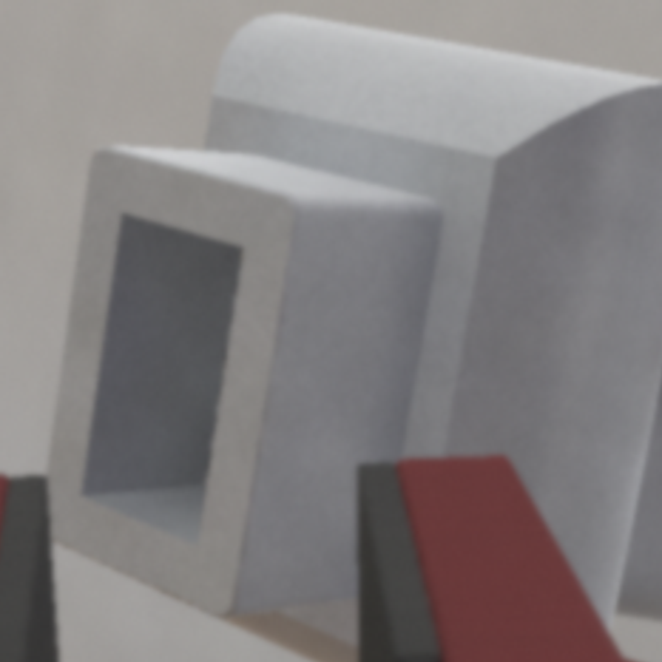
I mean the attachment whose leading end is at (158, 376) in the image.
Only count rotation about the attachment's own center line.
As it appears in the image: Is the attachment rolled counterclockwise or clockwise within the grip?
Clockwise
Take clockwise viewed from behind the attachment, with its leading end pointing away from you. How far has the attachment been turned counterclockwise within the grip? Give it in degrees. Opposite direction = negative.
11.9
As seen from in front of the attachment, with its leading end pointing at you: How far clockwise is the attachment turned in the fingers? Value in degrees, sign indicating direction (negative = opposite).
11.9
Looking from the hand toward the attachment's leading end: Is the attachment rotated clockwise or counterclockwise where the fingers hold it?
Counterclockwise
